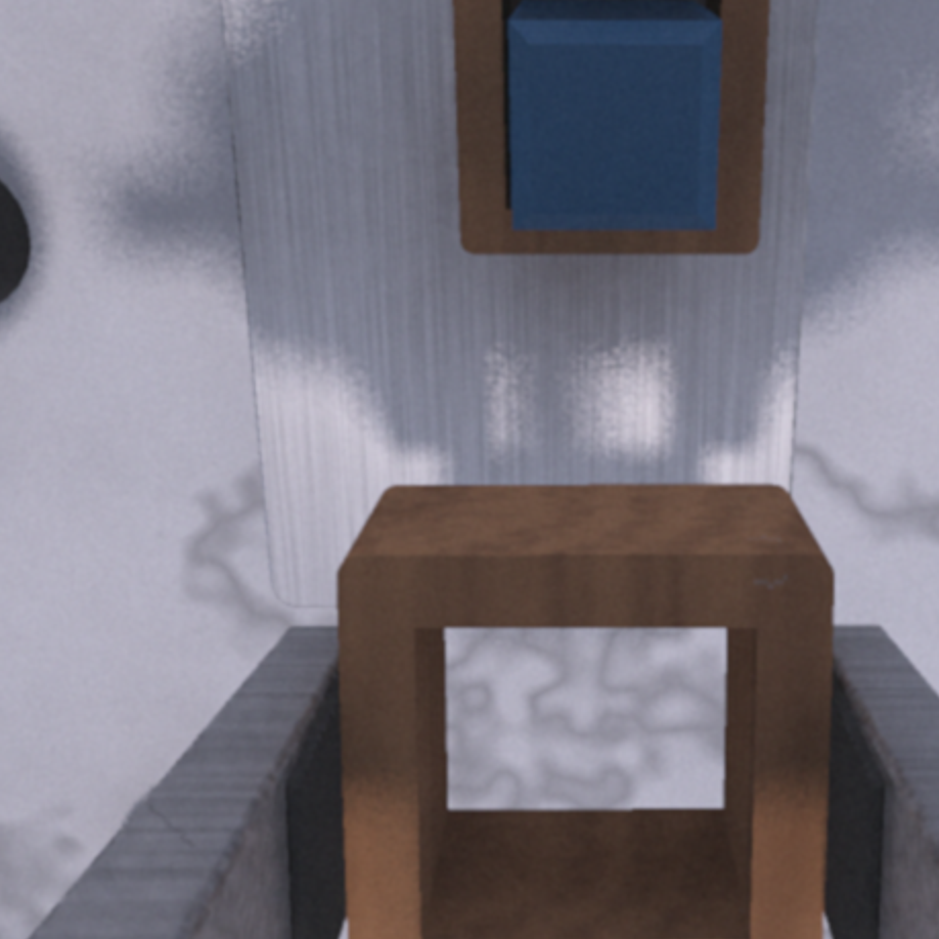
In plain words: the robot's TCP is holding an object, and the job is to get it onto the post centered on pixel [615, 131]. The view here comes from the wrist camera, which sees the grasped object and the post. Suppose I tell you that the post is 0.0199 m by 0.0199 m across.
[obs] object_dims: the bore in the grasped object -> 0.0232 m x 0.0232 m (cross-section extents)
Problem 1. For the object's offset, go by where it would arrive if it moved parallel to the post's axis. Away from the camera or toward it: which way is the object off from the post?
away

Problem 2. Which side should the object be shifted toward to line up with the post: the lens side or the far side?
the lens side

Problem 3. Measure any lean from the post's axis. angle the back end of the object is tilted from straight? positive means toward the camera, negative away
+9°

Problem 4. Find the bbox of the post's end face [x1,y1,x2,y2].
[529, 44, 702, 214]

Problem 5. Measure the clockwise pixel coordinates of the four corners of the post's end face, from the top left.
[529, 44], [702, 44], [697, 214], [531, 214]

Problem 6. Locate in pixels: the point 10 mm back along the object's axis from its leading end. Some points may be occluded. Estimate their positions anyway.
[586, 733]

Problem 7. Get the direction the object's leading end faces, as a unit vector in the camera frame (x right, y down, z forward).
[-0.01, -0.16, 0.99]

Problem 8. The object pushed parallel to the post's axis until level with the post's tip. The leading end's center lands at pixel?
[585, 523]
